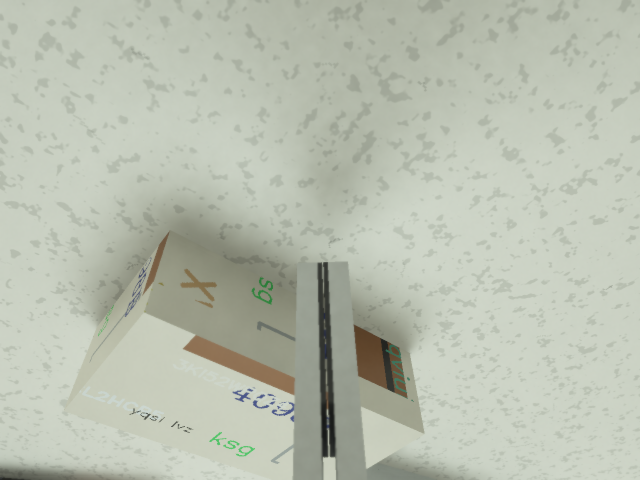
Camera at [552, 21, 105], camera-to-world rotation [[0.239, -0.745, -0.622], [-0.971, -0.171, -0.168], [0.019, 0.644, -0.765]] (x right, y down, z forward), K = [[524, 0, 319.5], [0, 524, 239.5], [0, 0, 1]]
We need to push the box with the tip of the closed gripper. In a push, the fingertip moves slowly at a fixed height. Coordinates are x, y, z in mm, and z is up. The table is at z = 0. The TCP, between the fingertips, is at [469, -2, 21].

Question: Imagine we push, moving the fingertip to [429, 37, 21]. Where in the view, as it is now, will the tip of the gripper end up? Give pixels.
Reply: [140, 371]

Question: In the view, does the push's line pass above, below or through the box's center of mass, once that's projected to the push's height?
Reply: Above it

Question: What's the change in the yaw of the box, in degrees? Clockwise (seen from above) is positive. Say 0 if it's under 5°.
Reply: -40
